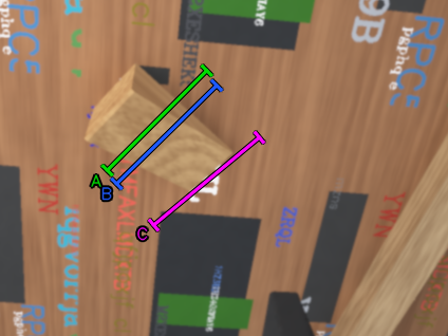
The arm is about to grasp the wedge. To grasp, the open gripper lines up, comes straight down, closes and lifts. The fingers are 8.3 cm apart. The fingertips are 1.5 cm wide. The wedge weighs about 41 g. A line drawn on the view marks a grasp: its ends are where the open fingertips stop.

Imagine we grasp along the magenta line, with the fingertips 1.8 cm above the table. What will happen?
The fingers miss it, and close on air.
